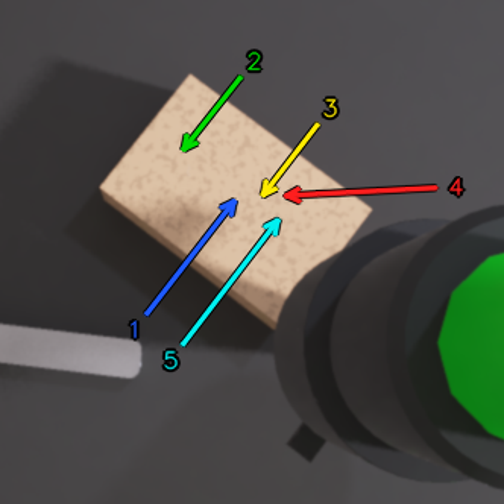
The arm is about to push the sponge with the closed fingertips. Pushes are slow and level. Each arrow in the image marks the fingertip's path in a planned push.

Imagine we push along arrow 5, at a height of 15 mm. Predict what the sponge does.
It slides, and turns counterclockwise by about 35° (seen from above).

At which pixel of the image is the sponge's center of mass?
(232, 204)

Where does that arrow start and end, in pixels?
From (182, 344) to (277, 220)
